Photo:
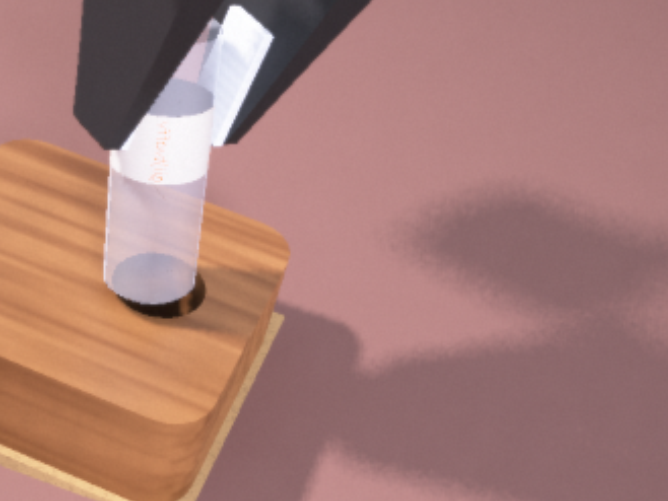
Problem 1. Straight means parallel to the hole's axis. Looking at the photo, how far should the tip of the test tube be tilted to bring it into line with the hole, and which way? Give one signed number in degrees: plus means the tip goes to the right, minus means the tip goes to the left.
-5.4°

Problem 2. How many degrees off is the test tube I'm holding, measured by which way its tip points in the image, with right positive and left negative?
5.4°

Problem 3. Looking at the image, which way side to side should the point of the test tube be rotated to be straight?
Left

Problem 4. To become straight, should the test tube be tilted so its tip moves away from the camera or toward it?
It should be tilted so its tip moves away from the camera.

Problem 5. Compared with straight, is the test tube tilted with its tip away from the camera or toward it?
It's tilted with its tip toward the camera.

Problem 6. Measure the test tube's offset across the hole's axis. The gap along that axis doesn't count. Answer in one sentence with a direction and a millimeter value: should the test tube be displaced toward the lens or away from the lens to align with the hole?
It should be displaced 2.8 mm away from the lens.

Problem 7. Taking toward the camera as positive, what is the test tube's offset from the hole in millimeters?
2.8 mm

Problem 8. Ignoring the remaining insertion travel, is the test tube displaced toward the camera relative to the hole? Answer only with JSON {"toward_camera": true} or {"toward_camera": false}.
{"toward_camera": true}

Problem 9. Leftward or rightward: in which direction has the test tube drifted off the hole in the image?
Leftward

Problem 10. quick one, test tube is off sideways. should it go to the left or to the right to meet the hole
to the right
